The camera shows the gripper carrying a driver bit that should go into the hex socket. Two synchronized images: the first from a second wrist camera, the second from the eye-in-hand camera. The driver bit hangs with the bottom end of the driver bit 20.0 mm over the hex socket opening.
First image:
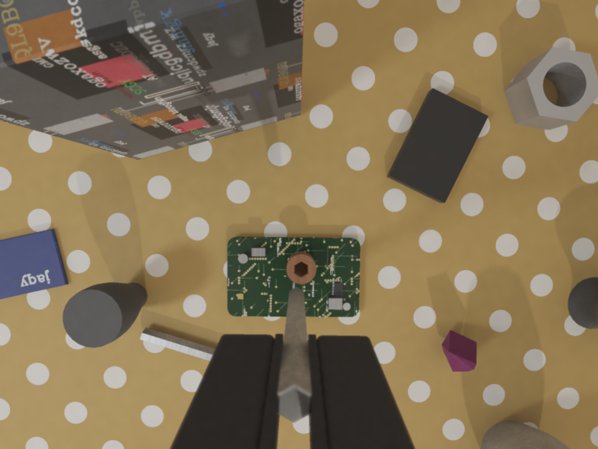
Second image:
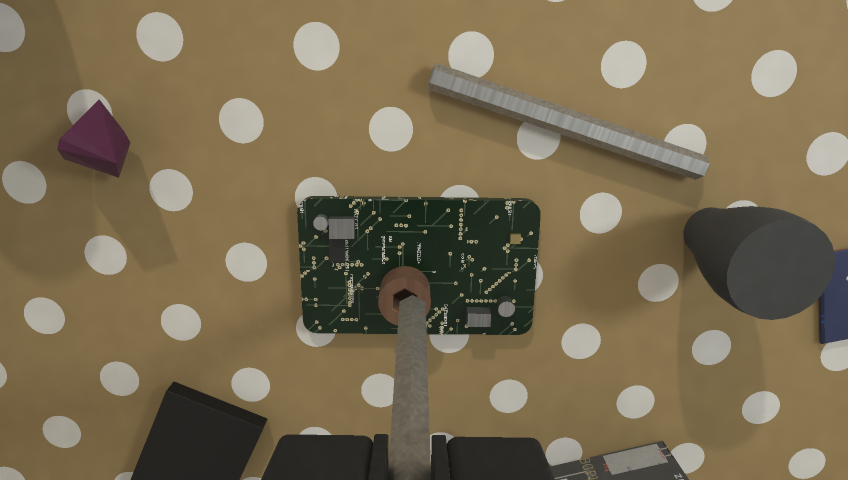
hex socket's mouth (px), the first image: (301, 269)
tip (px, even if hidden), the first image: (296, 294)
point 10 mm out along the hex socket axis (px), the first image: (301, 273)
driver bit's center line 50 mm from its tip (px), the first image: (295, 339)
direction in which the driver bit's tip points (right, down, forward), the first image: [-0.01, -0.02, 1.00]
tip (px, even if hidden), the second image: (412, 307)
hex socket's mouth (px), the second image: (404, 302)
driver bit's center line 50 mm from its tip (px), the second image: (409, 445)
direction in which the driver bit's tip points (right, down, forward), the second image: [-0.01, -0.32, 0.95]
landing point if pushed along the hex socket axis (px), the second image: (412, 278)
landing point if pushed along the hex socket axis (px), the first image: (296, 283)
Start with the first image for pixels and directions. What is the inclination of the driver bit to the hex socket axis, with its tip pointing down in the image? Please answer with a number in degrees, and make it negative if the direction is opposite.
2
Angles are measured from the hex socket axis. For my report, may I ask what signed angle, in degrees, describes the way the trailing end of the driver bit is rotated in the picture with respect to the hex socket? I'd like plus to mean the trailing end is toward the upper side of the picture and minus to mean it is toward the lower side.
+2°
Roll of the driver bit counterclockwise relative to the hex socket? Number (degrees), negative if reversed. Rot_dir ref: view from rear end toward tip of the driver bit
0
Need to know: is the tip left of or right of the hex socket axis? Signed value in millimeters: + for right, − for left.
-2
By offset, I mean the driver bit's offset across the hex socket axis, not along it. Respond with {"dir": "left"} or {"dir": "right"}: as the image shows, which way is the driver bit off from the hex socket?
{"dir": "left"}
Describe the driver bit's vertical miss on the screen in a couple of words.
Too far down
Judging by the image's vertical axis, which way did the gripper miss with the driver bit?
Down
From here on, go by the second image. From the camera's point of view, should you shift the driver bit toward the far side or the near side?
The far side
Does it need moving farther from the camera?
Yes.
